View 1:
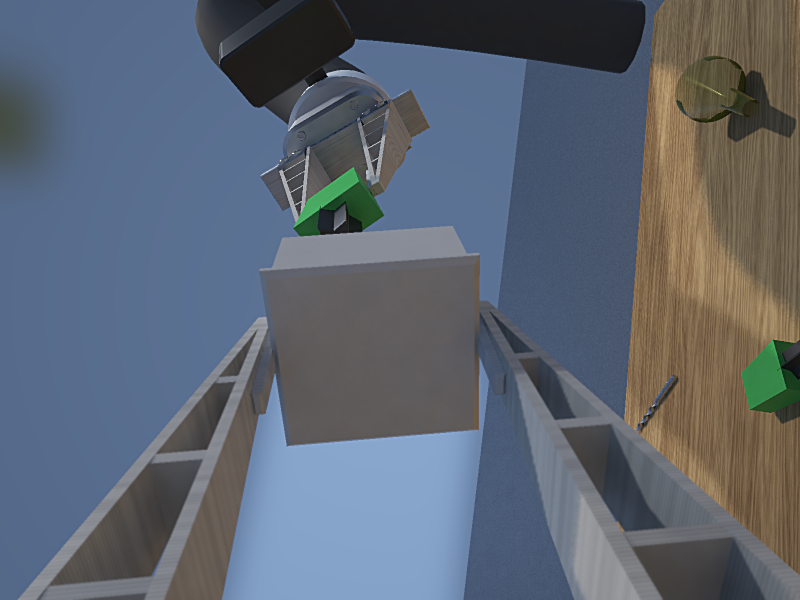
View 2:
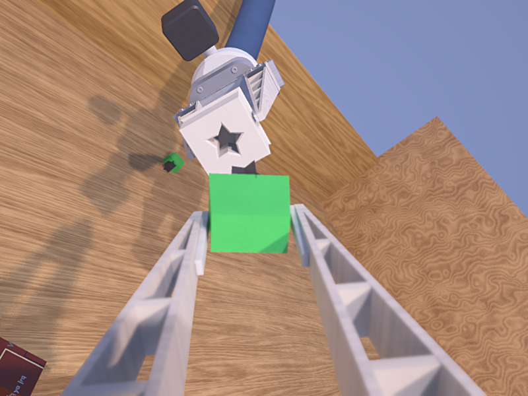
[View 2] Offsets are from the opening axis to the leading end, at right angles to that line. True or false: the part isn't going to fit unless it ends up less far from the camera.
False
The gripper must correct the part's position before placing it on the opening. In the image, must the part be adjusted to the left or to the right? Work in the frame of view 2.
To the left
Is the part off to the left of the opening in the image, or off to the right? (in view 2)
It's off to the right.
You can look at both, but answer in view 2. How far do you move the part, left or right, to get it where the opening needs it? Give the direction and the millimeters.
10.5 mm left
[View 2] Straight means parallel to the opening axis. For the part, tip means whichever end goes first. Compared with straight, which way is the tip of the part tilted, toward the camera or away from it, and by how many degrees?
Away from the camera, 2°
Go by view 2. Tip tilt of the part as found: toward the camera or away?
As found, the tip is tilted 2° away from the camera.
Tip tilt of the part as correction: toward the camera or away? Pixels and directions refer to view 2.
As correction, the tip should be tilted 2° toward the camera.
